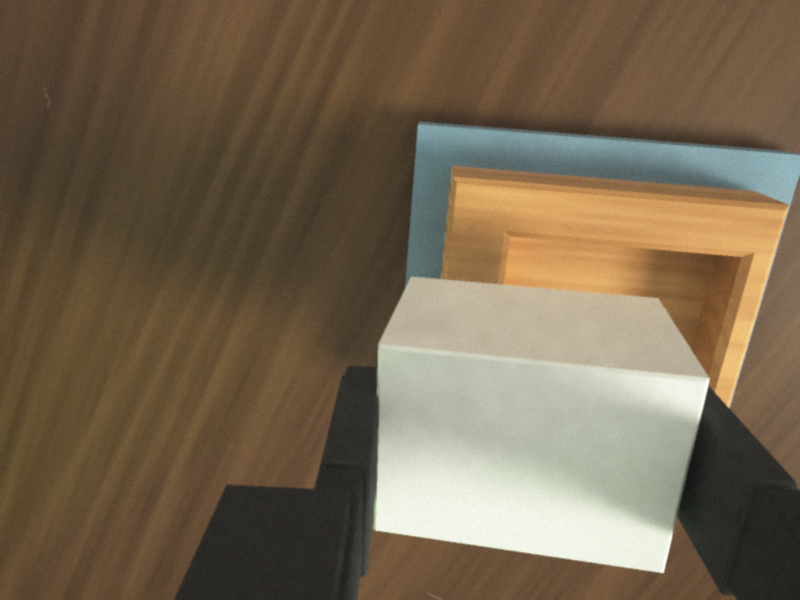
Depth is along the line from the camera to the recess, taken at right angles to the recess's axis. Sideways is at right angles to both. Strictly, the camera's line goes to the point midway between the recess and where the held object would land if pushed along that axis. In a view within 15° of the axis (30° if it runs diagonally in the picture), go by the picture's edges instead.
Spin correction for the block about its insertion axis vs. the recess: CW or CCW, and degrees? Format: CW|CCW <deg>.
CW 2
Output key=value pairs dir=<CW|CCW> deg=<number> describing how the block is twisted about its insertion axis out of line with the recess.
dir=CCW deg=2
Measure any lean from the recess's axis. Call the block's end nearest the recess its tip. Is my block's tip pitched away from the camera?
Yes.
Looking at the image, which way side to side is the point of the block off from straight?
Right
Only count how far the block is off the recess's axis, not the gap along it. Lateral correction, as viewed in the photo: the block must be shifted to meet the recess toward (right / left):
Right
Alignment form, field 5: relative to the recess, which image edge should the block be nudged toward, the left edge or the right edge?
Right edge
